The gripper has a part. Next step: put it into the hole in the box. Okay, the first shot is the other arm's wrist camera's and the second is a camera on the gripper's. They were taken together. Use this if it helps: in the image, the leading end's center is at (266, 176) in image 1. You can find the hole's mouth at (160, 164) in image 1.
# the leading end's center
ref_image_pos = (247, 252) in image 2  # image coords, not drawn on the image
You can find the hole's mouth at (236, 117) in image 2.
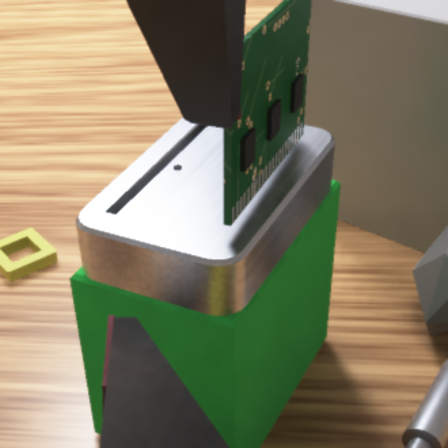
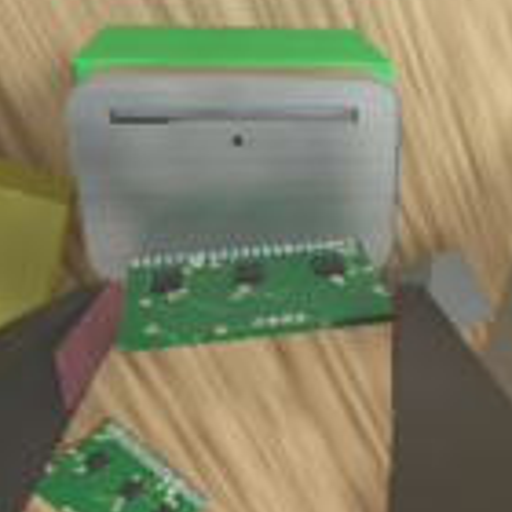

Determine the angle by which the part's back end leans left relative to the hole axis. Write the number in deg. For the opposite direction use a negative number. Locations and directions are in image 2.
-2
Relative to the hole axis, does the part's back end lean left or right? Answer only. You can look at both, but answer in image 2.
right
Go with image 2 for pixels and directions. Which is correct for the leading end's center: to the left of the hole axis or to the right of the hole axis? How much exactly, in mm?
0.5 mm right
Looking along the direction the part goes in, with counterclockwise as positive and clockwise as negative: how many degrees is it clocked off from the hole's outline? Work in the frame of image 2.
3°
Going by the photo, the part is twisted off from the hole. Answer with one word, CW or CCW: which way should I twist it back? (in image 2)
CW
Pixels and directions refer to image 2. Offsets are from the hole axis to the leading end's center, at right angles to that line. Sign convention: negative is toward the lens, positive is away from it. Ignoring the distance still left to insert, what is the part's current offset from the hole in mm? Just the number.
25.5
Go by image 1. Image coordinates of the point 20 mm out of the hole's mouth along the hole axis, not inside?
(155, 81)
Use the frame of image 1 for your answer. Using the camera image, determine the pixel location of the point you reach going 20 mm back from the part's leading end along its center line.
(269, 86)
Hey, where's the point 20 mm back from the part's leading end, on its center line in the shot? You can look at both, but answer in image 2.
(255, 295)
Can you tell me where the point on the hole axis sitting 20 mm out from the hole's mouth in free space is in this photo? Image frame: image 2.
(238, 145)
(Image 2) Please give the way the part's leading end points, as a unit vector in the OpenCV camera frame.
[-0.23, -0.41, 0.88]
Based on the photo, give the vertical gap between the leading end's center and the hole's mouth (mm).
2.0
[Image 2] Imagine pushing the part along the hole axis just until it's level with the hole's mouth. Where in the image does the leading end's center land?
(247, 248)
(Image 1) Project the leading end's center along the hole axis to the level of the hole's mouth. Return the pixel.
(266, 184)
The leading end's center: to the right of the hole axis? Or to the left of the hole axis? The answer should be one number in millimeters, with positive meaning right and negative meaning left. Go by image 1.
23.1
